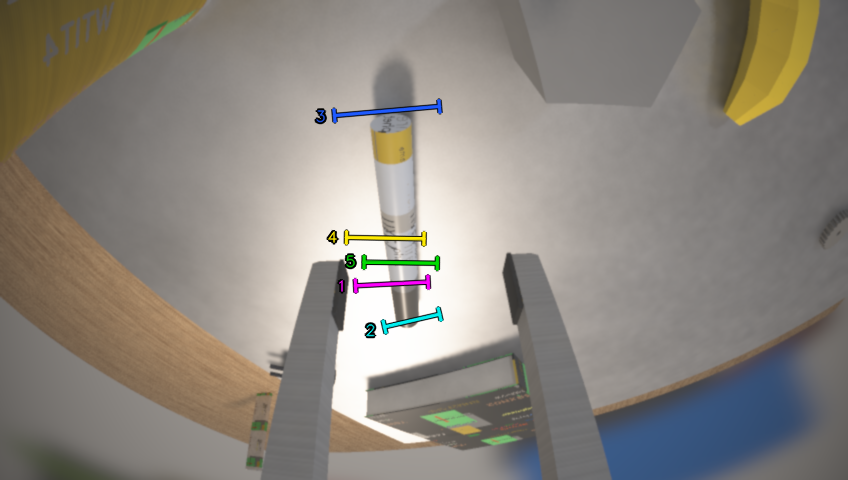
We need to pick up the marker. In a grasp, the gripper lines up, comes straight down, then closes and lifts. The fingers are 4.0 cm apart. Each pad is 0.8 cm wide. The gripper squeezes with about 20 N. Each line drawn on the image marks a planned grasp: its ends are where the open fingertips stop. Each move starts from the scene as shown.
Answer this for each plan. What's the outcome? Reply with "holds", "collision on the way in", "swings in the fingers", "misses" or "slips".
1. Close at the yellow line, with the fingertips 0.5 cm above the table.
holds
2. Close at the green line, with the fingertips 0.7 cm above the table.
holds
